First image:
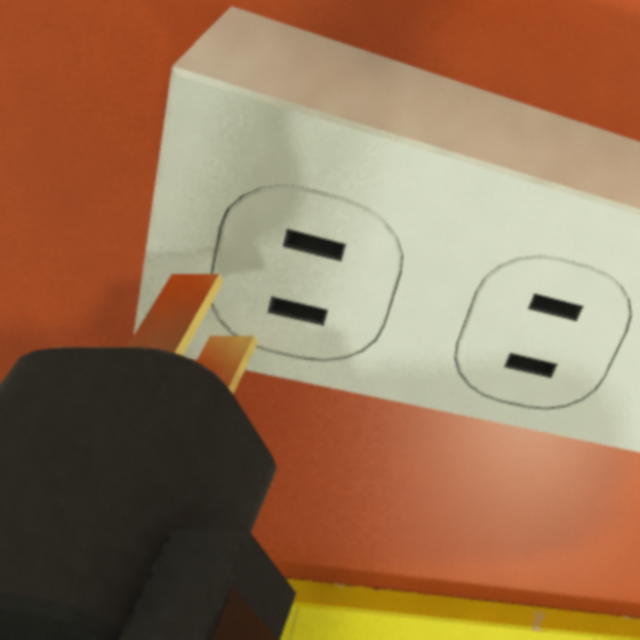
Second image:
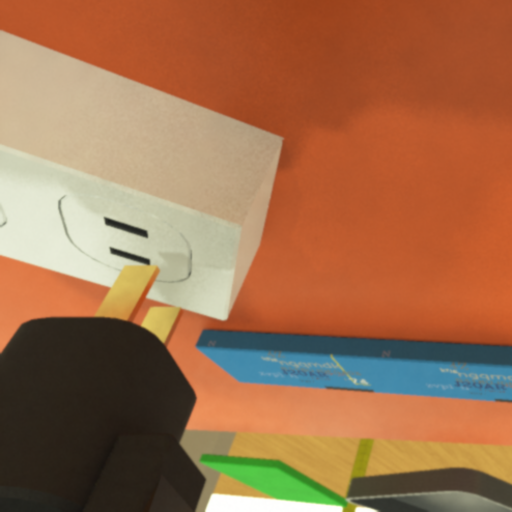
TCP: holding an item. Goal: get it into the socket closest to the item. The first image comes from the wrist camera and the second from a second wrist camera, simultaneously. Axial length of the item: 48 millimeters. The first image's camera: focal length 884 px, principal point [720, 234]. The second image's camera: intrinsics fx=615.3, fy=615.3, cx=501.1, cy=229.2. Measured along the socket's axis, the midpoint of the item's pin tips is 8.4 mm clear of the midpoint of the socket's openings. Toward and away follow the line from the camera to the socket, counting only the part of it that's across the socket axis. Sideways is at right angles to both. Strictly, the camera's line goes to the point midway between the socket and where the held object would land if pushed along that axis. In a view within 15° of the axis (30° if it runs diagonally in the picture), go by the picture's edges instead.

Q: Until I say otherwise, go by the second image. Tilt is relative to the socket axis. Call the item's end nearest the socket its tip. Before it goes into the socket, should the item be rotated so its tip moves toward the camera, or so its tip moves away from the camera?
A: It should be rotated so its tip moves toward the camera.

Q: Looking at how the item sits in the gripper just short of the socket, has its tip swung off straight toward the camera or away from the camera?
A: Its tip has swung 13° away from the camera.

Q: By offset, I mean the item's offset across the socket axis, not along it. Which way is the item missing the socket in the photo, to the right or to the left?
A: It's missing it to the right.

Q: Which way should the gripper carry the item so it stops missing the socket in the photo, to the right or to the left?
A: It should carry it to the left.

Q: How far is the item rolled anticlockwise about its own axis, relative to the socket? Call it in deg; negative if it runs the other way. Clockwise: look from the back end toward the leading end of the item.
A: 25

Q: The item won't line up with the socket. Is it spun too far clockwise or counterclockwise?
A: It's spun 25° too far counterclockwise.
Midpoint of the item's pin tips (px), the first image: [217, 307]
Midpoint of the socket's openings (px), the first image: [306, 279]
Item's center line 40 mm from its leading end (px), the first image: [62, 592]
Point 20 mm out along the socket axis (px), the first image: [267, 369]
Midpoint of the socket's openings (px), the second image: [128, 242]
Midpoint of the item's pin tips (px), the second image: [156, 288]
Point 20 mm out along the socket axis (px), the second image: [76, 329]
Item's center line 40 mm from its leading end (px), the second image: [51, 485]
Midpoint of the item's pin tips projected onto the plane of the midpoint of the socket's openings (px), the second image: [174, 253]
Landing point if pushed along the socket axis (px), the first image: [236, 272]
